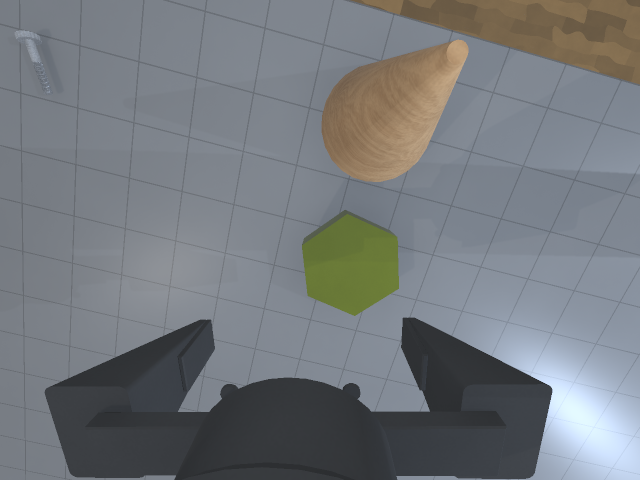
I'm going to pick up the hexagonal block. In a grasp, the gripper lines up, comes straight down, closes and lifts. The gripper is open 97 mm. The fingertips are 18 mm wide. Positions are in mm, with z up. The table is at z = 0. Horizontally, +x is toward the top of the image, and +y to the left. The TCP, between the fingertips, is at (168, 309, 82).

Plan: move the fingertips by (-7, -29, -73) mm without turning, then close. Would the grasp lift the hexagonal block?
Yes.
